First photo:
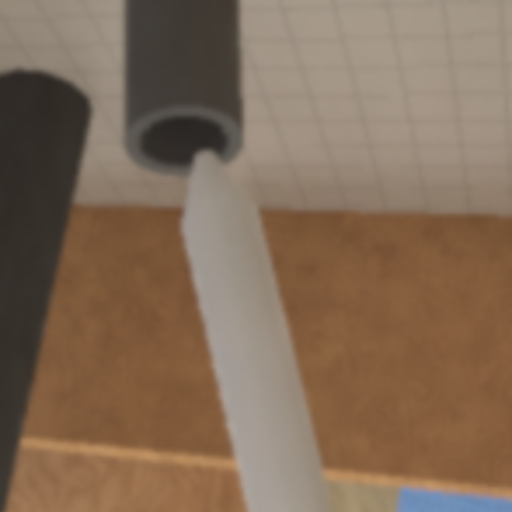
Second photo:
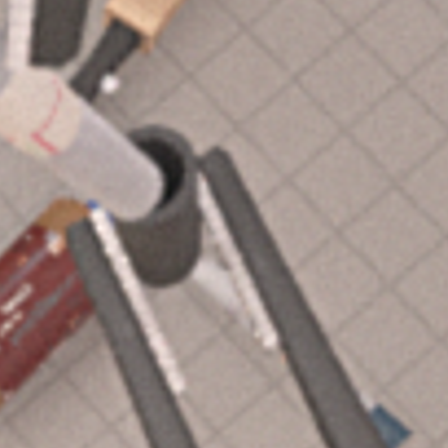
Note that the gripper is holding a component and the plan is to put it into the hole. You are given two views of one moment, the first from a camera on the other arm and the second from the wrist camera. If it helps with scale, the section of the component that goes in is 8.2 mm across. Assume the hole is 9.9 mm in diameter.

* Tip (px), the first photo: (204, 155)
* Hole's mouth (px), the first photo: (183, 143)
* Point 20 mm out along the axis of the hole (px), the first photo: (186, 304)
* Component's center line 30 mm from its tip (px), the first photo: (268, 419)
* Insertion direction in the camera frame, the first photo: [0.01, -0.94, 0.33]
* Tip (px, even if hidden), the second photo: (146, 200)
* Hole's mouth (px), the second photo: (149, 174)
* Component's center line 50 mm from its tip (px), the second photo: (20, 99)
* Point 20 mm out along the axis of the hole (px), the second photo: (143, 135)
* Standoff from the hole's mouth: 4.4 mm
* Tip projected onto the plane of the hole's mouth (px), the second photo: (148, 208)
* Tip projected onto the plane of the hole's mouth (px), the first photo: (203, 120)
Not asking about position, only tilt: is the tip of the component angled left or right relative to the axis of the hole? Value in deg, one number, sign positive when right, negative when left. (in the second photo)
+13
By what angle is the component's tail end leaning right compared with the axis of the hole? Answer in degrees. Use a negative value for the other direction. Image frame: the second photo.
-13
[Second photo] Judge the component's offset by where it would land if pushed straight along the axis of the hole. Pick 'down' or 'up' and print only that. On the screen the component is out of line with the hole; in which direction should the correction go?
up
